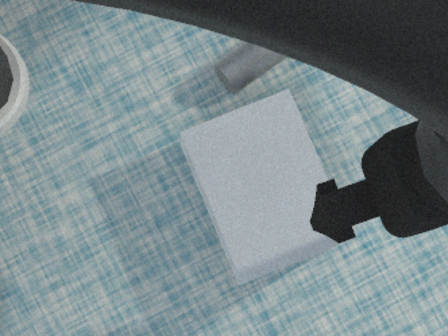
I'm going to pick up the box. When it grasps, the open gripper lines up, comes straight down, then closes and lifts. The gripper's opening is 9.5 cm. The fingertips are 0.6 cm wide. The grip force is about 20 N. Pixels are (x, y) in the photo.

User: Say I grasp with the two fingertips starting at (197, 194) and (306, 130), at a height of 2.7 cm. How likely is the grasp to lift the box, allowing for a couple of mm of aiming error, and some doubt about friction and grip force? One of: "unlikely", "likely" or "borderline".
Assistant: likely
